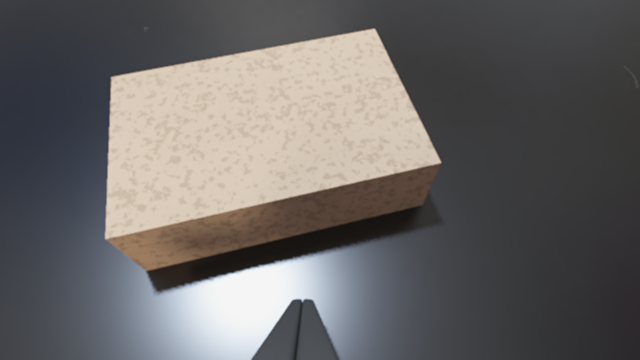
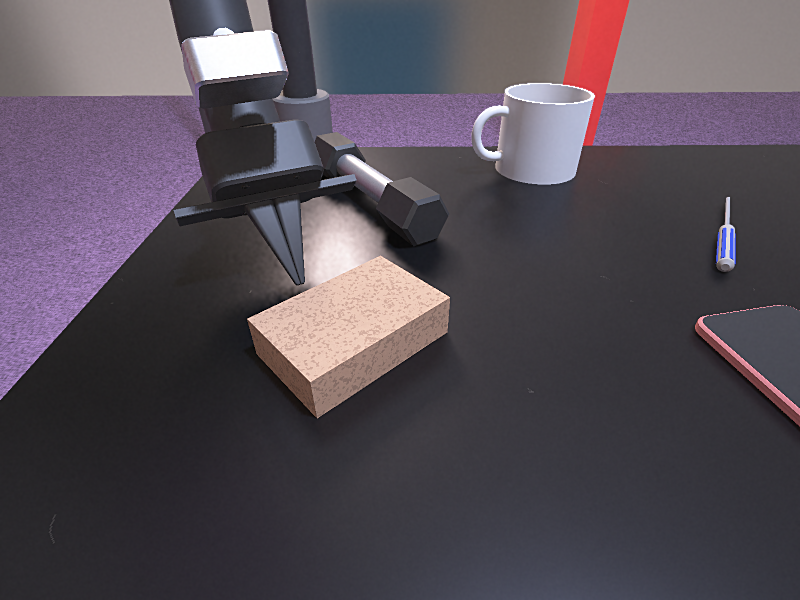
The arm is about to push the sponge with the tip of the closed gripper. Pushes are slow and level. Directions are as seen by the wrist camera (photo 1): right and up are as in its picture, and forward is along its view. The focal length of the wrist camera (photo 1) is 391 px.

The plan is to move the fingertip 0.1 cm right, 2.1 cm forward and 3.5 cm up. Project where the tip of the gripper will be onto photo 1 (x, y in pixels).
[308, 181]

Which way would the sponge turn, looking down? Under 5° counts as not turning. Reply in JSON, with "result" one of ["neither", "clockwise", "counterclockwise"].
{"result": "counterclockwise"}
